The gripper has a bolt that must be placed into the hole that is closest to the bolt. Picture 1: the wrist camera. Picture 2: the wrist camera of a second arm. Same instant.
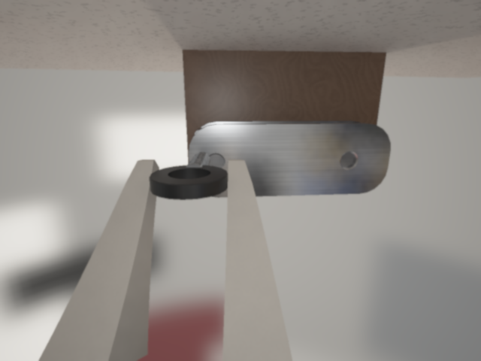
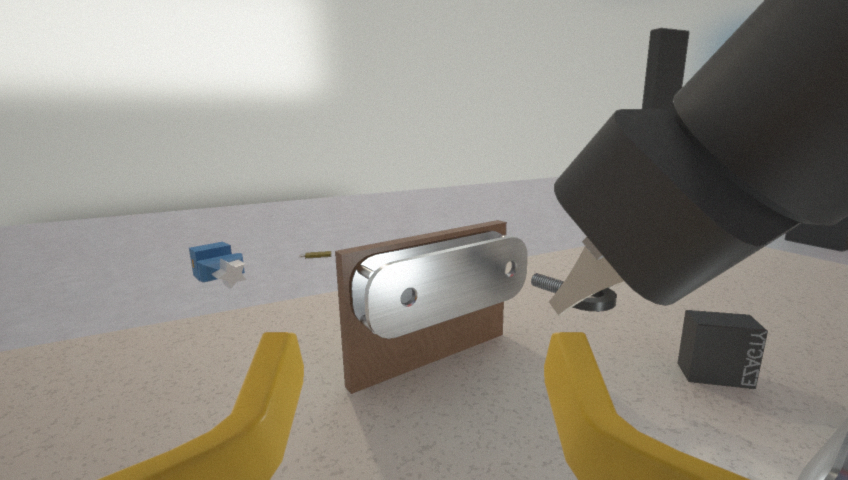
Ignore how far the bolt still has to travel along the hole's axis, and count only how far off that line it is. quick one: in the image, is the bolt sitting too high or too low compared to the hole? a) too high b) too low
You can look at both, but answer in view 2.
b
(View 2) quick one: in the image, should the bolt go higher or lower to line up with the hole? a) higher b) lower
a
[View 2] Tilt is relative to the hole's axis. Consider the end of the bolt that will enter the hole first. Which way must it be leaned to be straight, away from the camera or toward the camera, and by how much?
Away from the camera, 4°
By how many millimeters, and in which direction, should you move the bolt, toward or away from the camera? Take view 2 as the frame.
7 mm toward the camera
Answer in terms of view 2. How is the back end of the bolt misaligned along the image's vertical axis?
Tilted up
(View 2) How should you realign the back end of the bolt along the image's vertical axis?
Tilt it down
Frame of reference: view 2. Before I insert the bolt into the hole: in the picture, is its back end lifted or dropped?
Lifted
